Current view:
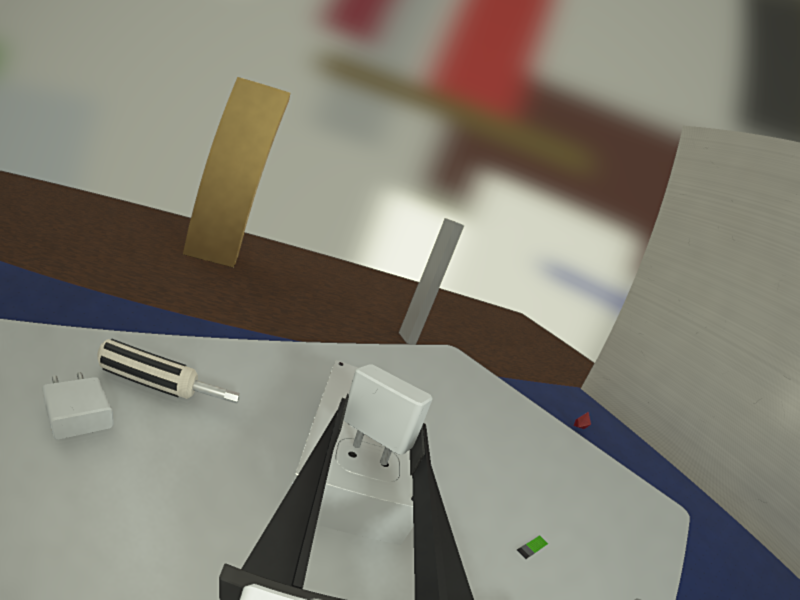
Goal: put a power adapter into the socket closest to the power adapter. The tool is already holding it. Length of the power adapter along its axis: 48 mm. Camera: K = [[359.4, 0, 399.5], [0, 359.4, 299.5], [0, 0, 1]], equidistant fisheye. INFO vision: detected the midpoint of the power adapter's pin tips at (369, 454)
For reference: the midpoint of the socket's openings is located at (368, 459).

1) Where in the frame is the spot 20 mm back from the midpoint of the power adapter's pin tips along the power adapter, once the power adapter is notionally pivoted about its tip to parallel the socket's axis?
(381, 428)

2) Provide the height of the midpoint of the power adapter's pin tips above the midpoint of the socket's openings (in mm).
1

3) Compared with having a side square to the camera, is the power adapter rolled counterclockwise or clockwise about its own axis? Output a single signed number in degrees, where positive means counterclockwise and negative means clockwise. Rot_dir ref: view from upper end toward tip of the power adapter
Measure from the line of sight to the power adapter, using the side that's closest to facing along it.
-23.0

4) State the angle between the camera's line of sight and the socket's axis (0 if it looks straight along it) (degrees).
50.7

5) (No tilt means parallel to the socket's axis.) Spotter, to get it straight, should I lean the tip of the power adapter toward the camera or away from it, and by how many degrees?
Away from the camera, 2.5°

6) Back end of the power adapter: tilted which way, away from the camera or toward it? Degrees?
Away from the camera, 2.5°

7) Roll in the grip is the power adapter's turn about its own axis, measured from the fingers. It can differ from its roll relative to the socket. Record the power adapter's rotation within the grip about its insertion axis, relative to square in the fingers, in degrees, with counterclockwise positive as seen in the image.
-31.8°

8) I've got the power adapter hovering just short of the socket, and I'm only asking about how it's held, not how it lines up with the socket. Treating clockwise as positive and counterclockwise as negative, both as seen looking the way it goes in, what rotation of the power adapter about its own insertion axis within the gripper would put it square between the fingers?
-31.8°

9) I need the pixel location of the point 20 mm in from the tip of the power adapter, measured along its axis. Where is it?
(379, 427)

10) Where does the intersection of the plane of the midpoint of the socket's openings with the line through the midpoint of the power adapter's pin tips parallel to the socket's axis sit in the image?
(368, 456)

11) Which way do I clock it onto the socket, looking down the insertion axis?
Counterclockwise

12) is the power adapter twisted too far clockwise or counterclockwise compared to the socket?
clockwise

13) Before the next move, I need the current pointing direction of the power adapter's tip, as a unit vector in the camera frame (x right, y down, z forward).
[-0.30, 0.94, 0.19]

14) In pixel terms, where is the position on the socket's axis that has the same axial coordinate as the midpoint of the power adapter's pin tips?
(369, 458)
